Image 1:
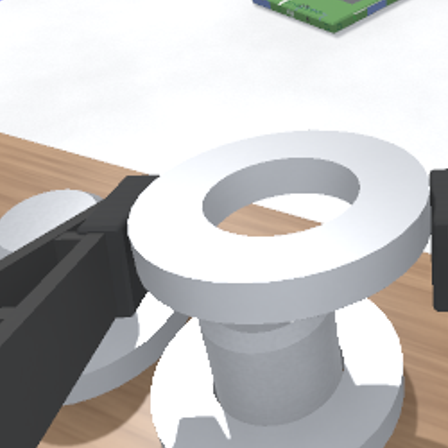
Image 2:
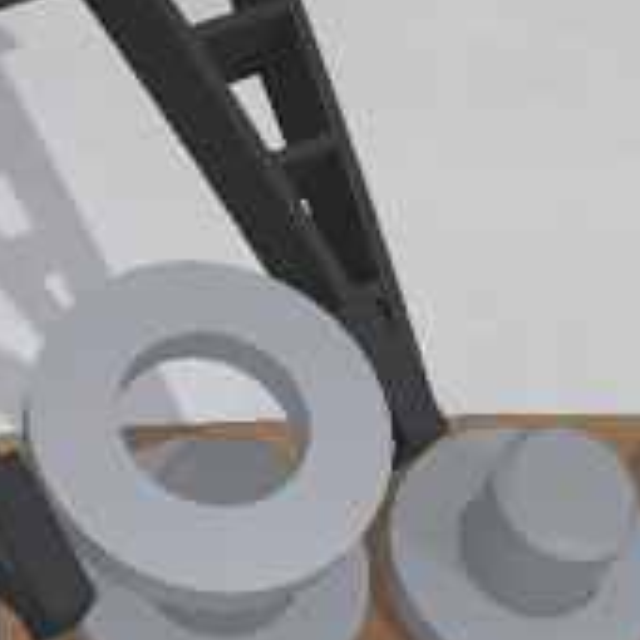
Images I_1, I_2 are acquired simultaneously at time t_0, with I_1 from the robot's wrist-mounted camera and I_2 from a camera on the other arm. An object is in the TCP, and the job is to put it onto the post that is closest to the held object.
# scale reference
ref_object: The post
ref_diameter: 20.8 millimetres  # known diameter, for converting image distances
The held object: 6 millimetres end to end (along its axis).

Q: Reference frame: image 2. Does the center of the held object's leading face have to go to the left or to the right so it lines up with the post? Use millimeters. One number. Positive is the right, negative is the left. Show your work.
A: Bottom at (203, 441), post at (237, 494)
Gap along the axis ≈ 13.3 mm
Pushed straight on, it lands at (191, 501)
Its miss has a component of 43.1 px to the left
Scale that way ≈ 8.21 px/mm
Offset = 43.1 / 8.21 = 5.2 mm
=> +5.2

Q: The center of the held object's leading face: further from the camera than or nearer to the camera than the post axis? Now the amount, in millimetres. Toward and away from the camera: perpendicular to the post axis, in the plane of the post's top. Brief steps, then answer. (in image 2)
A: Image 2: bottom at (203, 441), post at (237, 494)
Image 1: bottom at (287, 231), post at (263, 290)
Let g be the gap along the axis, d the offset away from image 2's camera, and s the offset to the right in image 2
s ≈ -5.3 mm
In image 2 it looks 4.9 mm out along the axis: 0.53 g + 0.84 d + 0.02 s = 4.9
In image 1 it looks 7.3 mm out along the axis: 0.72 g - 0.35 d + 0.6 s = 7.3
Solving: g = 13.4 mm, d = -2.5 mm
=> nearer, 2.5 mm

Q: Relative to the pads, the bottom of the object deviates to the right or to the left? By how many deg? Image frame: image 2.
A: left, 2°

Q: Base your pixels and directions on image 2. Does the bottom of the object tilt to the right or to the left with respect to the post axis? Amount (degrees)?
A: left, 7°

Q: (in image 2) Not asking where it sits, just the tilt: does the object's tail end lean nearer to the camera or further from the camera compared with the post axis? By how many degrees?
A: nearer, 6°
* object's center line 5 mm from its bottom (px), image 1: (283, 201)
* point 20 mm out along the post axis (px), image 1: (244, 187)
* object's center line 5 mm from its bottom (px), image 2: (212, 421)
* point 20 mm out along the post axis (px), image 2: (260, 401)
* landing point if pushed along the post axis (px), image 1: (298, 298)
